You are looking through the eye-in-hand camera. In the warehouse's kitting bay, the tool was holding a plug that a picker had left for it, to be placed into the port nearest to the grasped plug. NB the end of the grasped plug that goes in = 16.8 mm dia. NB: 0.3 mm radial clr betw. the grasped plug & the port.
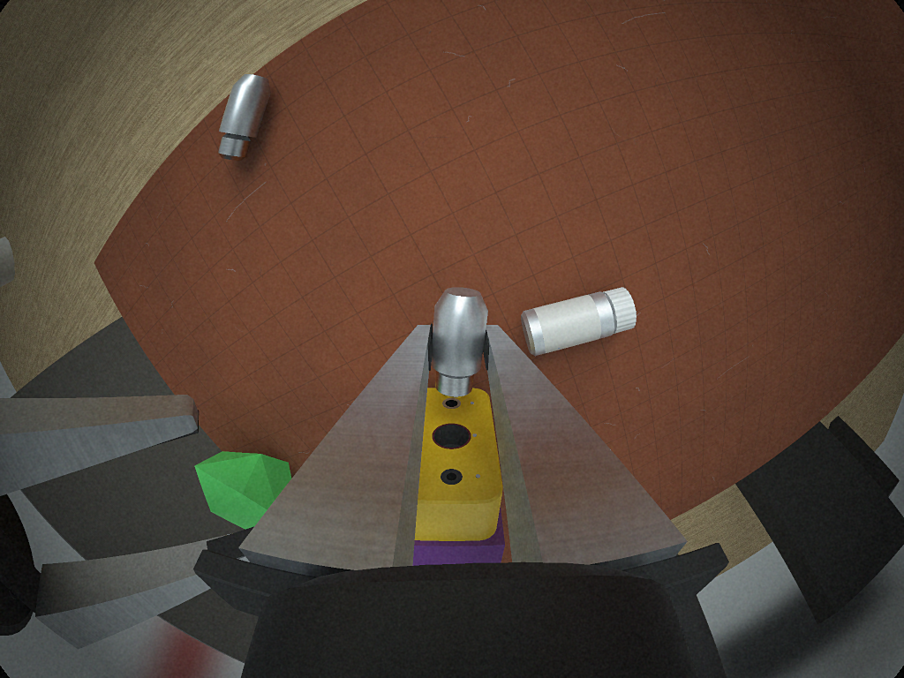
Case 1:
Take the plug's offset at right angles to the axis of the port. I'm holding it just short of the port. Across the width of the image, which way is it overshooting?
To the right.

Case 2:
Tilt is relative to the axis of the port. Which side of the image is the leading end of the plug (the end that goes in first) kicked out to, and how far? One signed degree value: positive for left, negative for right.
4.7°

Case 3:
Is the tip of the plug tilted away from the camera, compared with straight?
No
